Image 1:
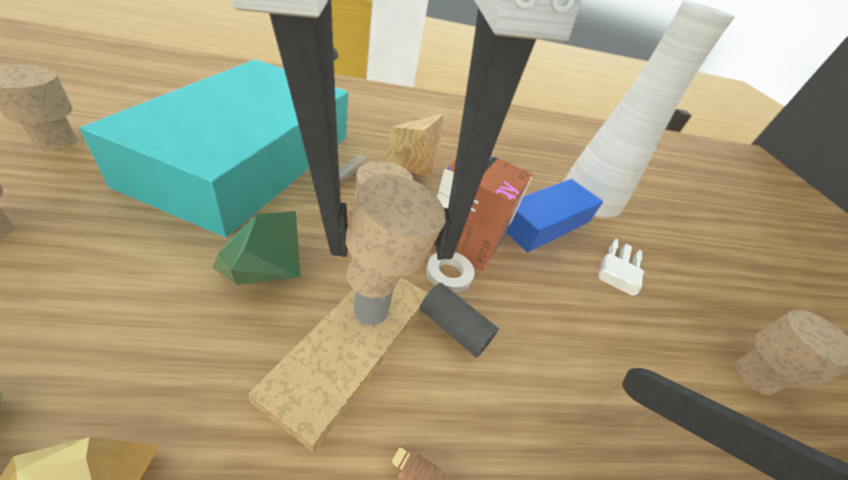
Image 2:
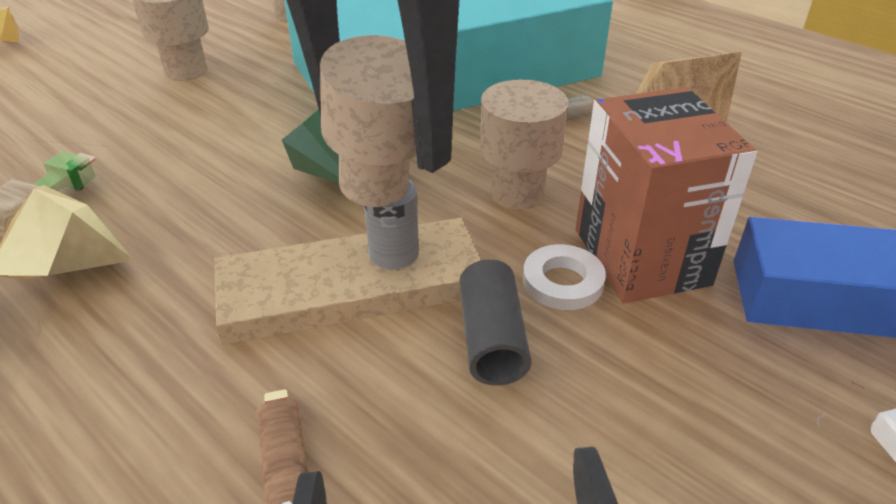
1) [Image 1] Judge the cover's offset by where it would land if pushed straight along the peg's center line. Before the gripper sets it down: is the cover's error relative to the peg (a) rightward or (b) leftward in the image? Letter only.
b
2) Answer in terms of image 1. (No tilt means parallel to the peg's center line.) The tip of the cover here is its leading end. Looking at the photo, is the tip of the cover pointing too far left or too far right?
It's pointing too far left.
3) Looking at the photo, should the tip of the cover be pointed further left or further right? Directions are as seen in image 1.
It should be pointed further right.
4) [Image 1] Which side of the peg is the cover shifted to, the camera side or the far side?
The camera side, 5.2 mm.
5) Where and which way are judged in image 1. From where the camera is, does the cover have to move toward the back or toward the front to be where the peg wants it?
back
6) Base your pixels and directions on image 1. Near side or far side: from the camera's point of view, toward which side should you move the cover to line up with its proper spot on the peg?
Far side
